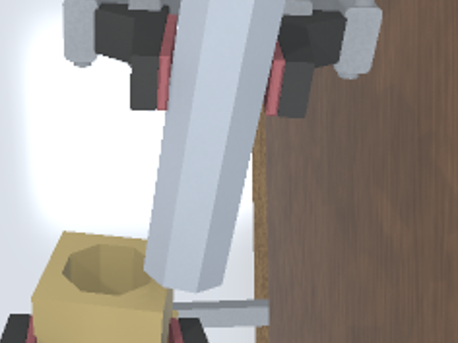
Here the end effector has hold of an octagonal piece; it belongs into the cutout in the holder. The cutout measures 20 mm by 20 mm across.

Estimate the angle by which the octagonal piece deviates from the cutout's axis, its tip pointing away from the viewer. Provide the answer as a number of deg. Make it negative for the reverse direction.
-2
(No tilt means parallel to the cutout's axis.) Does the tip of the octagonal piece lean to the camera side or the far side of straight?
It leans to the camera side, by 2°.
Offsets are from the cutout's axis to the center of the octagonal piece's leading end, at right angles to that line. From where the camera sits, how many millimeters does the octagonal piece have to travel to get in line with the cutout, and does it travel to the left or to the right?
17.0 mm, to the left
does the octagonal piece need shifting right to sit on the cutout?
no
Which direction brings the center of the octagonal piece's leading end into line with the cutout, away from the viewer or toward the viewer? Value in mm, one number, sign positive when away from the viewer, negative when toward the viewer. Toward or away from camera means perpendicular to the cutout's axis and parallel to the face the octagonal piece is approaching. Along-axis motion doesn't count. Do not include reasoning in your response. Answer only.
1.9
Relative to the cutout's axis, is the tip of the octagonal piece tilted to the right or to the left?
Left
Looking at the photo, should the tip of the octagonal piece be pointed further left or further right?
It should be pointed further right.
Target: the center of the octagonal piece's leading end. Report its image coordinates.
(184, 269)
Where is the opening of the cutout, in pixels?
(108, 268)
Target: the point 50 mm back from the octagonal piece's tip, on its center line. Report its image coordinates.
(226, 36)
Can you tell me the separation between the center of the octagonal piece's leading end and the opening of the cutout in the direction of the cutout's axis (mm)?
1.9 mm
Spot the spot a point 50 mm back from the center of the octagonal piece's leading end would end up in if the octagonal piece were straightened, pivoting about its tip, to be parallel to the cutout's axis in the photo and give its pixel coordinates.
(203, 37)
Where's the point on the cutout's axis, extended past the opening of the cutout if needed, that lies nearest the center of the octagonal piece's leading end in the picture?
(108, 261)
